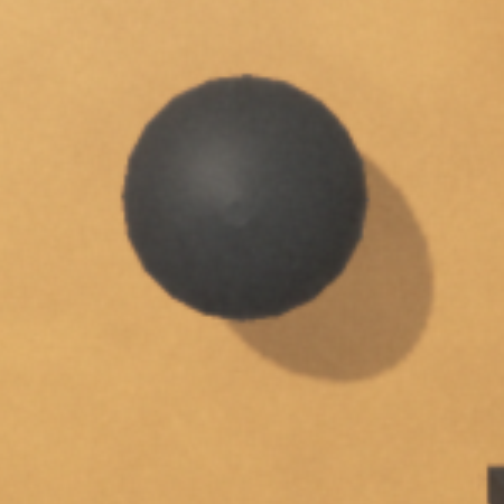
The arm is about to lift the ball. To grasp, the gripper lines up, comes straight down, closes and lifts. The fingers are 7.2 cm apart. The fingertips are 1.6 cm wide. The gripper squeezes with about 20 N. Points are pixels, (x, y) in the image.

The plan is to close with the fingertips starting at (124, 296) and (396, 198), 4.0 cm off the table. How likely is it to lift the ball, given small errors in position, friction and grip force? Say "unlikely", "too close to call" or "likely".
too close to call
